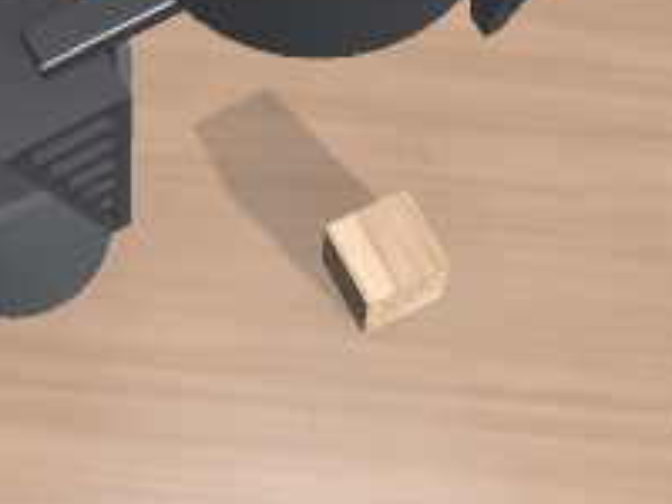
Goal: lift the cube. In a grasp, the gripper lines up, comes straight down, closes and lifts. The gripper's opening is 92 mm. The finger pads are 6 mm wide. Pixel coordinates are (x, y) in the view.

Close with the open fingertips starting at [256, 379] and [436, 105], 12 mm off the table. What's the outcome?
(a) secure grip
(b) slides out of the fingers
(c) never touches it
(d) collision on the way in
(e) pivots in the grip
b
